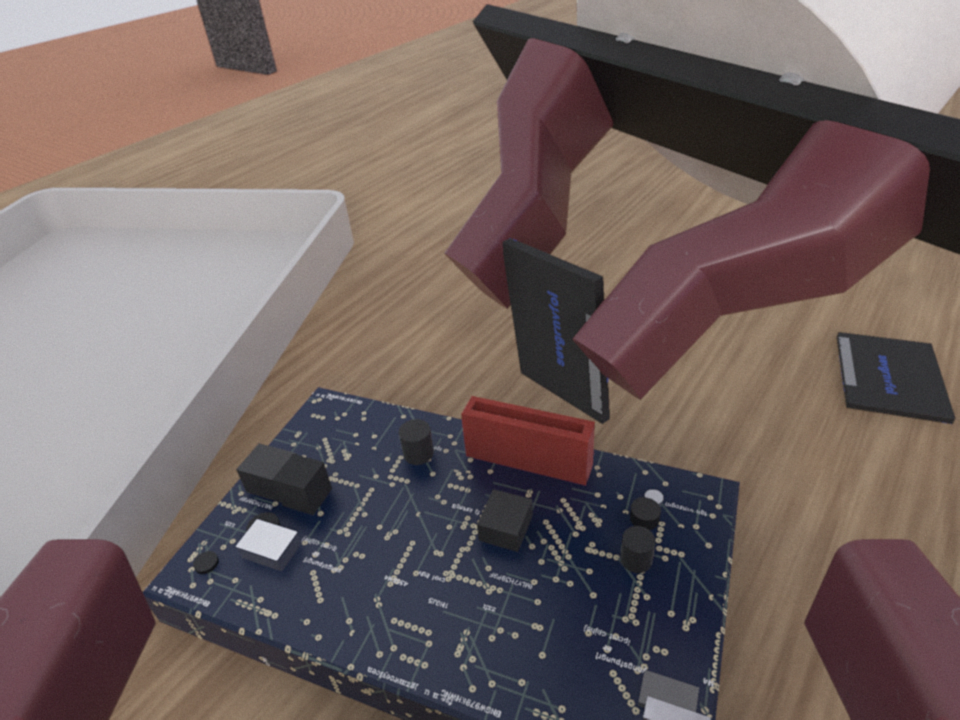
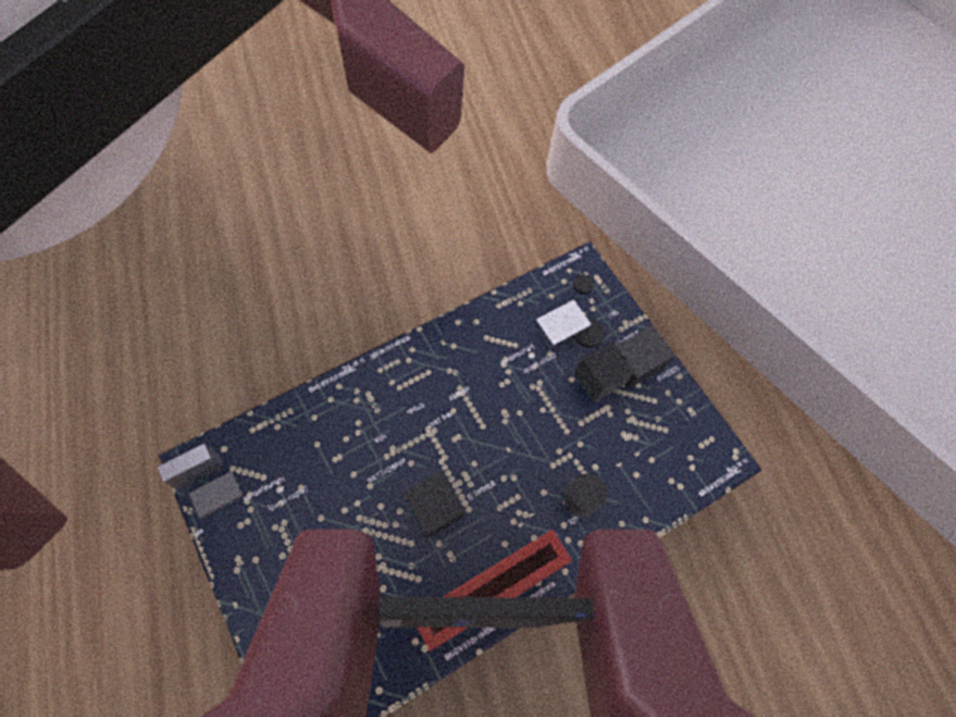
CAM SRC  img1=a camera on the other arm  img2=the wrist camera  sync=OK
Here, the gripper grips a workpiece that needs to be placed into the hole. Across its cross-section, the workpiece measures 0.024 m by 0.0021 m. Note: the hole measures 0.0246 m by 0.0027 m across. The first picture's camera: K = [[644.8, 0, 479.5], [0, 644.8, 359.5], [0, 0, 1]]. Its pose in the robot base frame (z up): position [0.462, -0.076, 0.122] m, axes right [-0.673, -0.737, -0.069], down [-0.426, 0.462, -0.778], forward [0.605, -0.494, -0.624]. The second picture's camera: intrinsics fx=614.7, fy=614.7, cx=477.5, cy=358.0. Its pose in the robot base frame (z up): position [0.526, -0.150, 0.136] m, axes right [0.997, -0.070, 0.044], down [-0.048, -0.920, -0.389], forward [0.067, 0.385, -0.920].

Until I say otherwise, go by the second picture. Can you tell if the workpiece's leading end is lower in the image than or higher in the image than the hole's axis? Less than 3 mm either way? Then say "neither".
Lower
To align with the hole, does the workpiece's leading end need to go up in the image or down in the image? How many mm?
Up, 5.0 mm
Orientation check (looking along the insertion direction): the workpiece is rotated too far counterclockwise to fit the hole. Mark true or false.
False
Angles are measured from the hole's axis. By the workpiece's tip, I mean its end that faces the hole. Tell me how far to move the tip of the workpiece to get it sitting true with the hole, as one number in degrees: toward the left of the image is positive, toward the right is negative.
-5°
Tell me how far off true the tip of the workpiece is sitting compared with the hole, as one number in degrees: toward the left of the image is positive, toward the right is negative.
5°
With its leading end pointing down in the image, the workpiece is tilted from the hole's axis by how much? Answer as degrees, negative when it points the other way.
3
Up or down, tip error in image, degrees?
Down 3°
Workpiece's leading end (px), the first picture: x=562, y=395
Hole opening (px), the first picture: x=526, y=416
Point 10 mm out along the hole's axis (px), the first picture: x=525, y=380
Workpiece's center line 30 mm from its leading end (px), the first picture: x=549, y=267
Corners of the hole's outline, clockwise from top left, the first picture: x=475, y=400, x=585, y=424, x=581, y=432, x=471, y=408
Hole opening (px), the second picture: x=493, y=587
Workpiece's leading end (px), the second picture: x=461, y=620
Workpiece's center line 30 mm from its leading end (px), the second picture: x=487, y=608
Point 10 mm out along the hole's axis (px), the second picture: x=498, y=584
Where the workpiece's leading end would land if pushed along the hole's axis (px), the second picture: x=460, y=620
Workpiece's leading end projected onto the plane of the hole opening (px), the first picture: x=562, y=418
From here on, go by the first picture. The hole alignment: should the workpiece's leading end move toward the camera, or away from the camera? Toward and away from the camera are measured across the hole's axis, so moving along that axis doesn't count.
Away
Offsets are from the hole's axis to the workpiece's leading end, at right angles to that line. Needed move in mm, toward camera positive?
-0.7 mm
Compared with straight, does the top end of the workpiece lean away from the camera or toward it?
away
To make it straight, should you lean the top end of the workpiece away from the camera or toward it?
toward
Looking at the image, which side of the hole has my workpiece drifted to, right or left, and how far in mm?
Right, 7.5 mm
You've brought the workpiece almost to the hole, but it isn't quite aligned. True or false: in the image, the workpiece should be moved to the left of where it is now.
True
